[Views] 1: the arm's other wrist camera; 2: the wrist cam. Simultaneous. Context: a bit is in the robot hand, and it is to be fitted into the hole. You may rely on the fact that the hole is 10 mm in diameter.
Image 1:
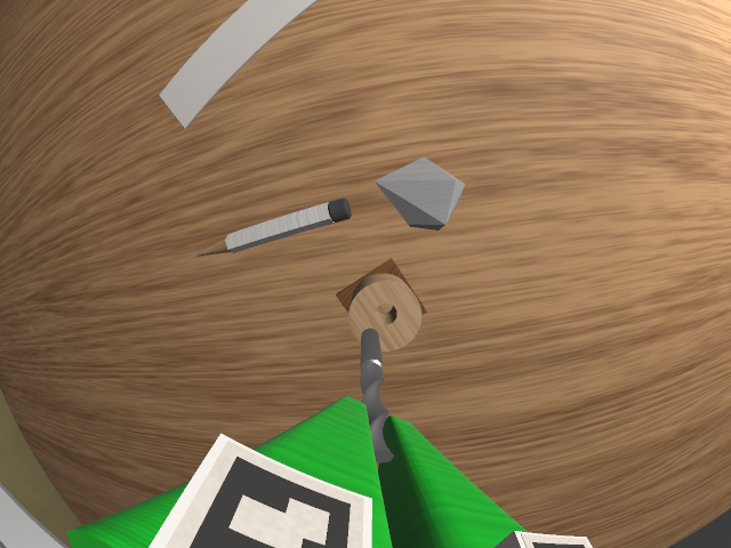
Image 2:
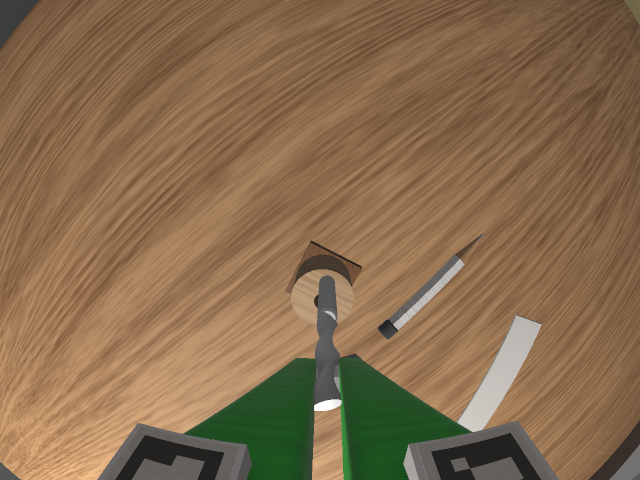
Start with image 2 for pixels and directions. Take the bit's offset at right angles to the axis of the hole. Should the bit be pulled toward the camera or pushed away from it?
pushed

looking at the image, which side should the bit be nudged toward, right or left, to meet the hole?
left
